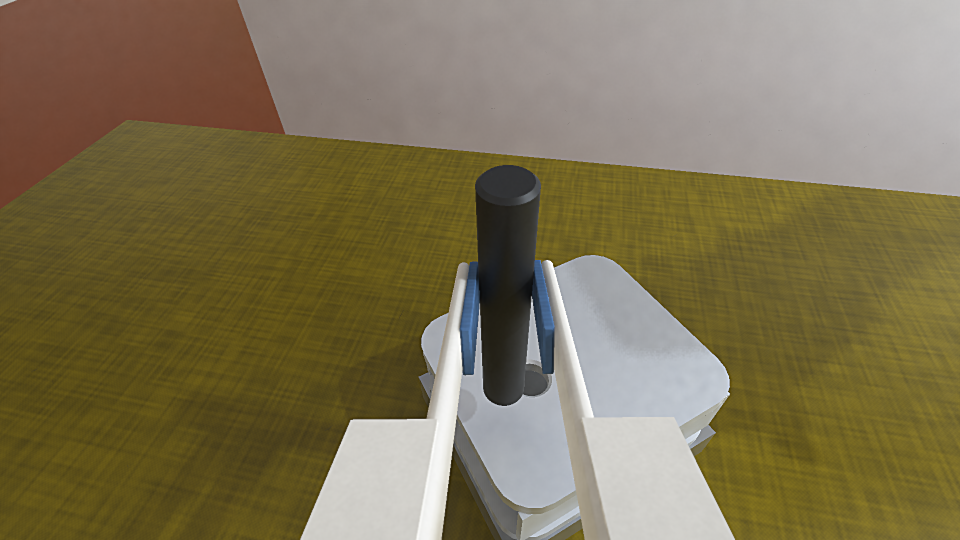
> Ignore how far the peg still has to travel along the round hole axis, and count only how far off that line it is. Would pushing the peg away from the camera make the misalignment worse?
No
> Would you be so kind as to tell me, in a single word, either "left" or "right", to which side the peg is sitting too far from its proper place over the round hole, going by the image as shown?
left
